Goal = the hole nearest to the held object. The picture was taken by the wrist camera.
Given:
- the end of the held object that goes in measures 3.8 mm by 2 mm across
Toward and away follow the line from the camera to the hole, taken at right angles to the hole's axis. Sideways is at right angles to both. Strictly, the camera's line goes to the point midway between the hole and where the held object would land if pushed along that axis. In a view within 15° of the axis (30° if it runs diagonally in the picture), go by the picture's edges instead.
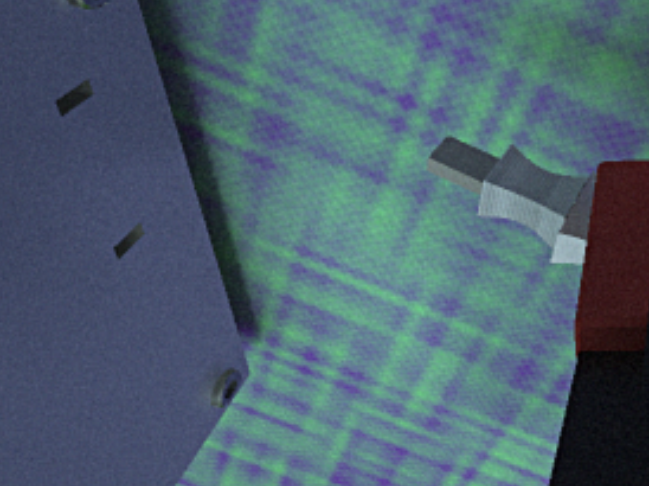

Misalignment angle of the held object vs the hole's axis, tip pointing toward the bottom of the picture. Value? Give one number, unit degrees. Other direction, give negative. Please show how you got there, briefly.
Tip at [437, 152]
10 mm back along its center line: [516, 188]
If it were straight, that would be at [523, 166]
The difference has a component of 23.3 px toward the bottom of the picture
At about 9.75 px/mm, that's 23.3 / 9.75 = 2.4 mm
Its rear end leans asin(2.4 / 10) = 14° that way, so its tip points toward the top of the picture
Final answer: -14

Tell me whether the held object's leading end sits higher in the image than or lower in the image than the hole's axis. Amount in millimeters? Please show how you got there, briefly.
Tip at [437, 152], hole at [75, 97]
Gap along the axis ≈ 44.9 mm
Pushed straight in, it lands at [67, 94]
Its miss has a component of 1.9 px toward the top of the picture
Scale that way ≈ 9.49 px/mm
Offset = 1.9 / 9.49 = 0.2 mm
Final answer: Higher, 0.2 mm

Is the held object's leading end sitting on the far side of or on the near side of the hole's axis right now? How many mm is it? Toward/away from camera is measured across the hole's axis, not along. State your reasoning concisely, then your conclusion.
Tip at [437, 152], hole at [75, 97]
Gap along the axis ≈ 44.9 mm
Pushed straight in, it lands at [67, 94]
Its miss has a component of 8.8 px to the near side
Scale that way ≈ 7.39 px/mm
Offset = 8.8 / 7.39 = 1.2 mm
Final answer: Near side, 1.2 mm

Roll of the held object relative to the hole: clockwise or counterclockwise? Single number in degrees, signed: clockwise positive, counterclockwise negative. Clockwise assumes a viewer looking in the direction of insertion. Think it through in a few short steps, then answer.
Across its tip, its midline runs from [426, 163] to [447, 141]
Matched to the hole, that would run from [426, 164] to [447, 141]
So it's rolled about 1° clockwise
Final answer: 1
